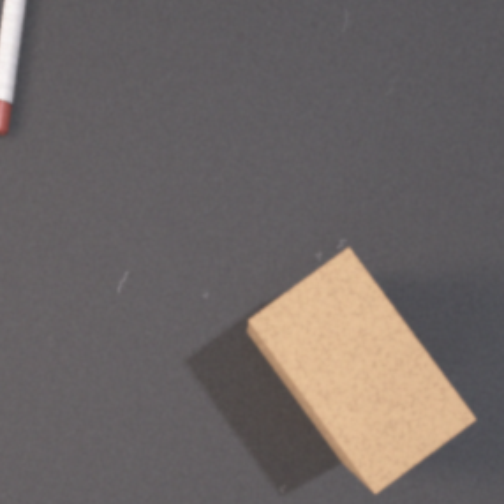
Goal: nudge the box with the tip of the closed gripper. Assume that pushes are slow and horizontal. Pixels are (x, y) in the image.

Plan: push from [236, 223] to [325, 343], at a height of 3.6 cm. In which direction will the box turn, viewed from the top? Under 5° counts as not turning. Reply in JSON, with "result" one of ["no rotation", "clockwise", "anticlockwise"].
{"result": "no rotation"}
